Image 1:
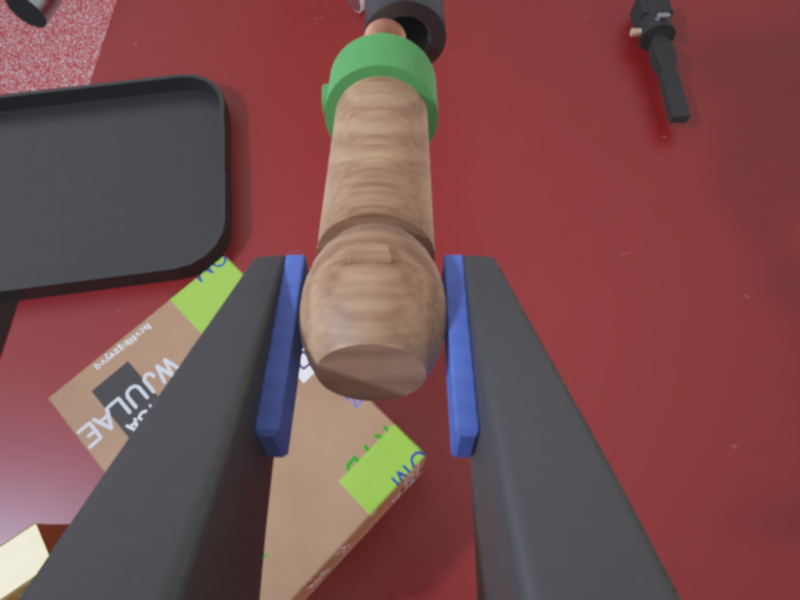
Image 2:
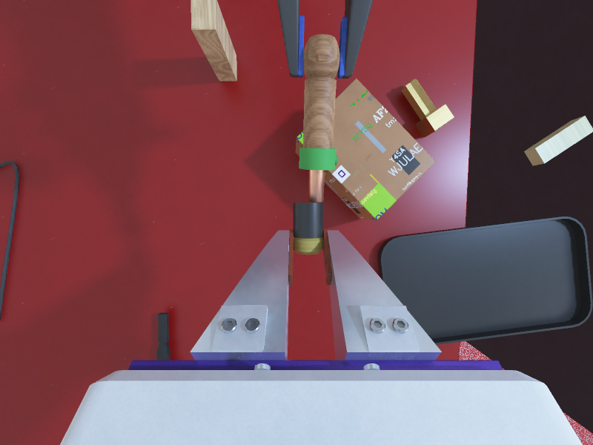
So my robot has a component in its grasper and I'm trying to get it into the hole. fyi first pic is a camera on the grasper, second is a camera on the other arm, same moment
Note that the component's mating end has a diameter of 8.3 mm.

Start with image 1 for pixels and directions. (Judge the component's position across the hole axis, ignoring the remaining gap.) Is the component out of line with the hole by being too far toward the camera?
Yes

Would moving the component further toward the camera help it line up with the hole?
No

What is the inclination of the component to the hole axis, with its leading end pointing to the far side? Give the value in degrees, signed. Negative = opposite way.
+13

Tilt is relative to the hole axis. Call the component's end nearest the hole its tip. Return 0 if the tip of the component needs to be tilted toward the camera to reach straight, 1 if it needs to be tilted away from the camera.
0
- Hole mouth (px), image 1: x=405, y=39
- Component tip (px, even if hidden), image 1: x=384, y=39
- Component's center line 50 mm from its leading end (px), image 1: x=377, y=211
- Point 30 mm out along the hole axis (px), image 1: x=408, y=157
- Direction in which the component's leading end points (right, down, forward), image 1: [0.00, -0.78, 0.63]
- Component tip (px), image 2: x=315, y=200
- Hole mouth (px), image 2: x=308, y=202
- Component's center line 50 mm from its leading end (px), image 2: x=319, y=100
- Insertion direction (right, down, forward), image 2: [0.00, 1.00, 0.07]
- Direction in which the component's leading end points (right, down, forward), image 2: [-0.02, 0.96, 0.29]
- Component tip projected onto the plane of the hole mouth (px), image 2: x=315, y=202
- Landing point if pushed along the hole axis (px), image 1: x=384, y=35
